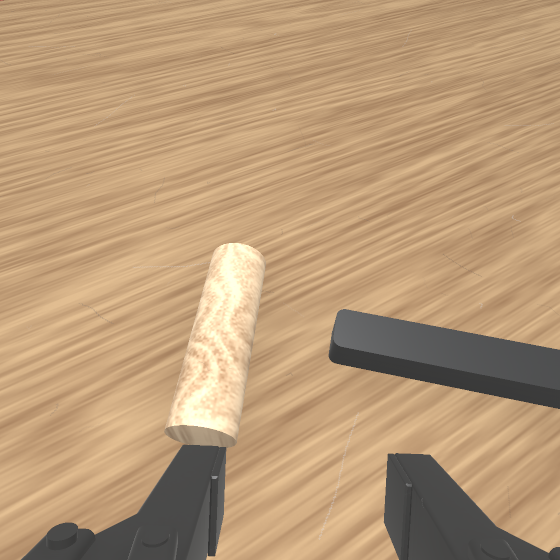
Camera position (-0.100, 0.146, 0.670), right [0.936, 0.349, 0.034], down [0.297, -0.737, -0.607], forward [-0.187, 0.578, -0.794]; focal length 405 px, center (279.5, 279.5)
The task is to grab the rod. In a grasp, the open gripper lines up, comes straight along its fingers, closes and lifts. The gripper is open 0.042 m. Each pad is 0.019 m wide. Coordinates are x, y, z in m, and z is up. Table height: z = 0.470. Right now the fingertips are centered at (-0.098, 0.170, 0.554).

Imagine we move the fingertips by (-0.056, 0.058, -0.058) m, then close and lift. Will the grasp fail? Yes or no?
No
